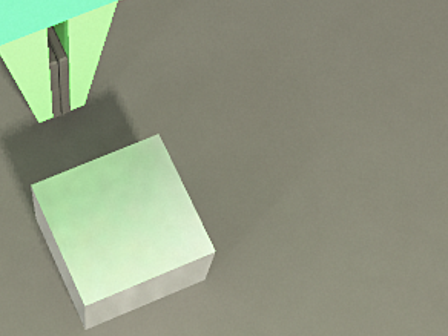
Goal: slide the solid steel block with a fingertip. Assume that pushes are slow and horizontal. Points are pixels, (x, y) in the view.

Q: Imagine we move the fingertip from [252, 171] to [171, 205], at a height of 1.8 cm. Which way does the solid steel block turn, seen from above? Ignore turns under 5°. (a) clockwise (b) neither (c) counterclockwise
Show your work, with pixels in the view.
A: In the view, it goes mostly left.
The center of mass is at [121, 234]. Projected to the push's height, it's at [122, 225].
The push's line passes through the center of mass.
Pushing left, through the center of mass, slides it with almost no turn.
Answer: b
